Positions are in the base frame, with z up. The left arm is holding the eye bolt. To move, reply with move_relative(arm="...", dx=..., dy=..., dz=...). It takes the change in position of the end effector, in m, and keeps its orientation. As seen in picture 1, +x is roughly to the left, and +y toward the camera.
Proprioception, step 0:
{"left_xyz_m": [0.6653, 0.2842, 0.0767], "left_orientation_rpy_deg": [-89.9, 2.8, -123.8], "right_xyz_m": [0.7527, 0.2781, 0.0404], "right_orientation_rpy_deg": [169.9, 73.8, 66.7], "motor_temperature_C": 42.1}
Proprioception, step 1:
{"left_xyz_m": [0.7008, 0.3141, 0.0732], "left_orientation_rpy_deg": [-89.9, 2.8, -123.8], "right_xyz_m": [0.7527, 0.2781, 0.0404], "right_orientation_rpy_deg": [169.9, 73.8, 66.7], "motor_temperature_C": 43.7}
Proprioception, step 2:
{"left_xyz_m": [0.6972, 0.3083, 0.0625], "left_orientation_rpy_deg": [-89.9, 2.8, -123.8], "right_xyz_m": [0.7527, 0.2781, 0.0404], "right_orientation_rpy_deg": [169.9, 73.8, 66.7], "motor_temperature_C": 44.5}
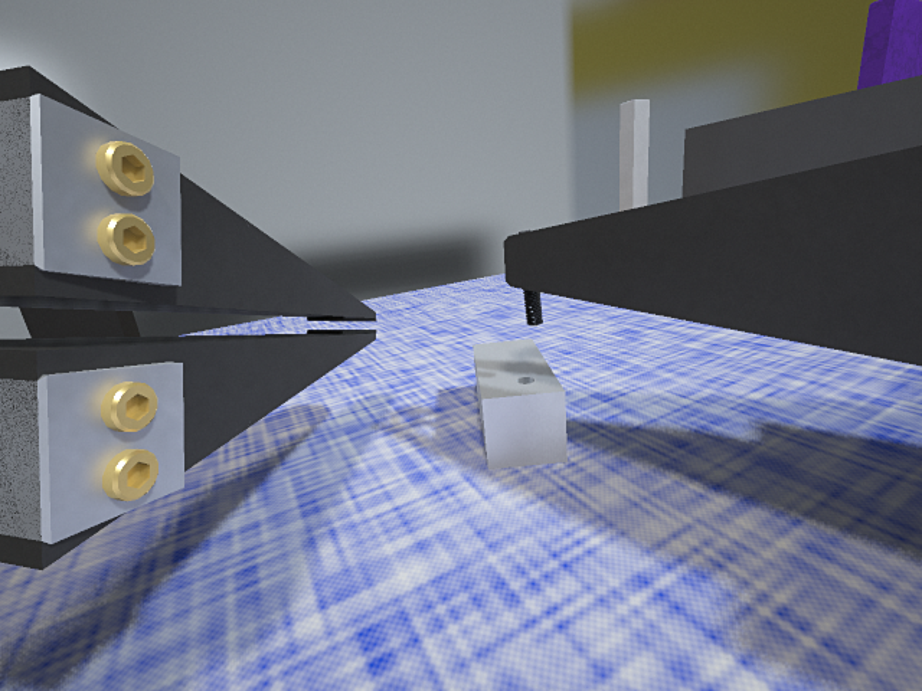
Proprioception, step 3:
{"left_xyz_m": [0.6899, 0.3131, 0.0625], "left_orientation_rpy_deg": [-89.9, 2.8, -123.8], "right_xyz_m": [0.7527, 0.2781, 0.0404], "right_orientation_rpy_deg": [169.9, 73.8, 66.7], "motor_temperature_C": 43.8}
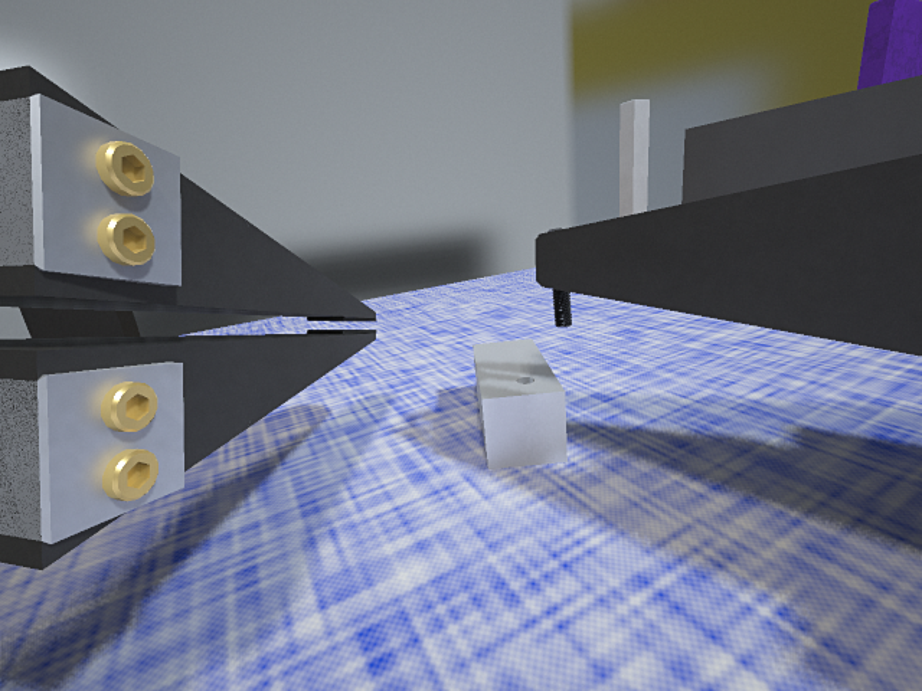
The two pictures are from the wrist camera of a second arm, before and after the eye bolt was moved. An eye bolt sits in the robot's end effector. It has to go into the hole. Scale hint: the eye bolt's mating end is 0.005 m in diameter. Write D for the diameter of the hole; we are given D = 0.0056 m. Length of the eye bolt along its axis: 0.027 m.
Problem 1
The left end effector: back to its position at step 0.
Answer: move_relative(arm="left", dx=-0.0246, dy=-0.0289, dz=0.0142)
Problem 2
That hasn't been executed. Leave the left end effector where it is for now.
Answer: move_relative(arm="left", dx=0.0000, dy=0.0000, dz=0.0000)
